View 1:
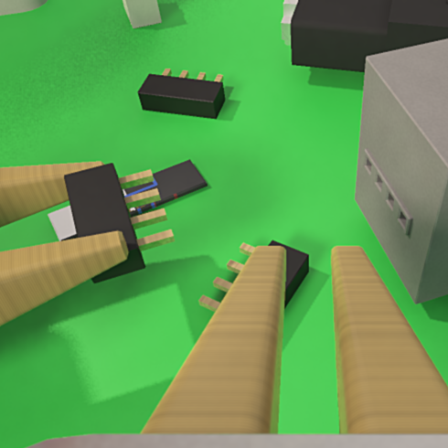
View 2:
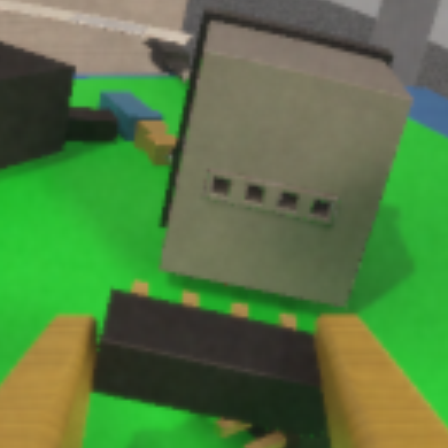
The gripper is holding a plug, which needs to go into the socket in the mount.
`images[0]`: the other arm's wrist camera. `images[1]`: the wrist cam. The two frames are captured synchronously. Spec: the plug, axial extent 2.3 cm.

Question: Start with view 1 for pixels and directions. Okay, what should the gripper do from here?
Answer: Turn the plug 3° counterclockwise, as seen from its rear end. Move the plug 12.5 mm down in the image and 5.5 mm closer to the camera. Then slide it straight in.

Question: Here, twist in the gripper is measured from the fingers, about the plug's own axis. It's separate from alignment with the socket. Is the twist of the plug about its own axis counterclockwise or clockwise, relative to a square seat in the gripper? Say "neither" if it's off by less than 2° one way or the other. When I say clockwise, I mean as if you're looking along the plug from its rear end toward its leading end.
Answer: Clockwise

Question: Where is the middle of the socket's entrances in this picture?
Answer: (384, 190)

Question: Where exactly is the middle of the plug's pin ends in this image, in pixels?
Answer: (162, 204)

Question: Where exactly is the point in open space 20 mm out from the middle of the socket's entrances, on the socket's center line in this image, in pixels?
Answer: (321, 208)

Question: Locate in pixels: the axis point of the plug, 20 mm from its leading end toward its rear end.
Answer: (90, 224)

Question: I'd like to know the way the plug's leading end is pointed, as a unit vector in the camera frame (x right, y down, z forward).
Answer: [0.93, -0.30, 0.22]

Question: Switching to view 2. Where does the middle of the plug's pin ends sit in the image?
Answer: (213, 304)

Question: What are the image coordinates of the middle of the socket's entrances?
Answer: (271, 198)

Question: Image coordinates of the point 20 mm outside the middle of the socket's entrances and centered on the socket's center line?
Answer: (274, 234)

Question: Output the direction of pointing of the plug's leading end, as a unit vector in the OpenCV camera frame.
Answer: [0.00, -0.55, 0.84]

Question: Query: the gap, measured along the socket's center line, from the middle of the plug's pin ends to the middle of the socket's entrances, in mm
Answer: 62.9 mm

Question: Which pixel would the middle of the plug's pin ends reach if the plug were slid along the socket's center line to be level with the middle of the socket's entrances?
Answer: (221, 168)

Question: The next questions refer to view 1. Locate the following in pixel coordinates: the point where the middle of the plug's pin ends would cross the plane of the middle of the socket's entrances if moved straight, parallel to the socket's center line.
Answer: (367, 151)
